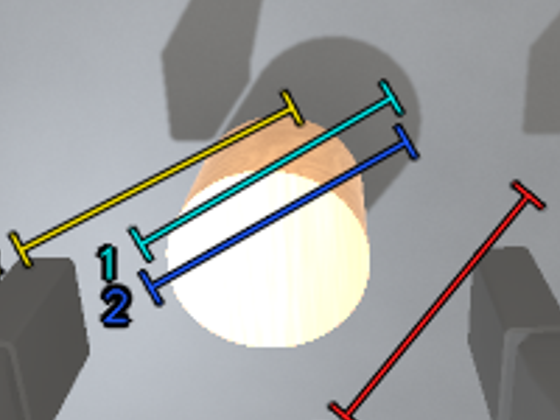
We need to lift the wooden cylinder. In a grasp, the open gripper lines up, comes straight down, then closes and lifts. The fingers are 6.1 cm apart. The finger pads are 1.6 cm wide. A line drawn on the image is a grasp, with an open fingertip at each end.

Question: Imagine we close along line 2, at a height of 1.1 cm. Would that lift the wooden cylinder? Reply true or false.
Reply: true
